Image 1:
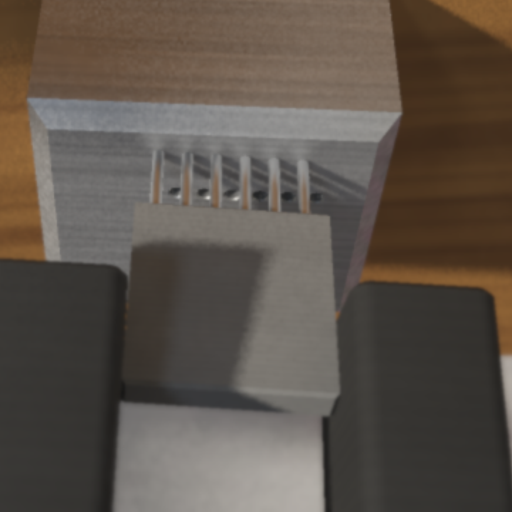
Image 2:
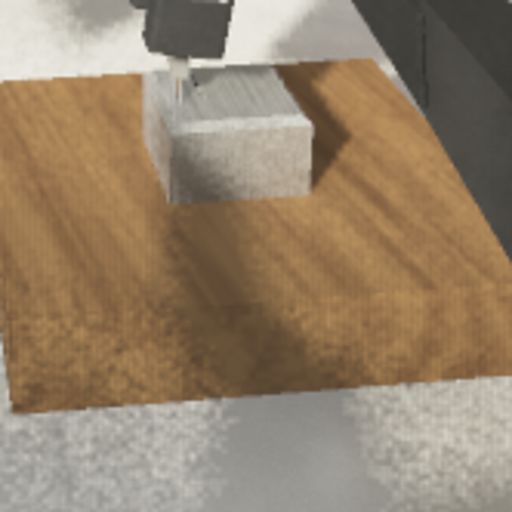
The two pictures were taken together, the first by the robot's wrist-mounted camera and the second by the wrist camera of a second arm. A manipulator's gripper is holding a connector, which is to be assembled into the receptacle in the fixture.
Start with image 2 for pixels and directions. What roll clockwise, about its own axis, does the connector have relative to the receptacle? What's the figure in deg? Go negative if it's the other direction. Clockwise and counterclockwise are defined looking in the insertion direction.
+3
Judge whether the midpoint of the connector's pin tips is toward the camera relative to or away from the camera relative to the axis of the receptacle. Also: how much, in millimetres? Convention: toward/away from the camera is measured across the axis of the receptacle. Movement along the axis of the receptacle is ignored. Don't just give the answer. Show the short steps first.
Image 2: leading end at (175, 90), receptacle at (197, 86)
Image 1: leading end at (230, 158), receptacle at (246, 195)
Let g be the gap along the axis, d the offset away from image 2's camera, and s the offset to the right in image 2
s ≈ -5.1 mm
In image 2 it looks -1.1 mm out along the axis: 0.91 g + 0.42 d = -1.1
In image 1 it looks -1.3 mm across the axis (right is positive): 0.96 d - 0.28 s = -1.3
Solving: g = 0.1 mm, d = -2.8 mm
Answer: Toward, 2.8 mm
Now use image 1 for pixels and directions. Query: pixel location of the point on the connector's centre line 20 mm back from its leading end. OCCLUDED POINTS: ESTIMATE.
(229, 362)
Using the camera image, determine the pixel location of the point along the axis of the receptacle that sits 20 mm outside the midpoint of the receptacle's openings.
(246, 395)
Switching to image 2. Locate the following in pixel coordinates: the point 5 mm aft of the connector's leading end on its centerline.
(175, 70)
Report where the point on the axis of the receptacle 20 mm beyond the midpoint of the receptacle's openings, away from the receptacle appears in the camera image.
(199, 6)
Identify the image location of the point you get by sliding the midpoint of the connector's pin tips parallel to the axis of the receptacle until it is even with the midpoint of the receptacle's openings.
(175, 91)
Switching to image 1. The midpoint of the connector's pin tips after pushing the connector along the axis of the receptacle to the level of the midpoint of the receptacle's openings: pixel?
(230, 157)
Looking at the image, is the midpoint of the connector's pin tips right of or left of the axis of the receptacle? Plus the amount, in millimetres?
Left, 1.4 mm
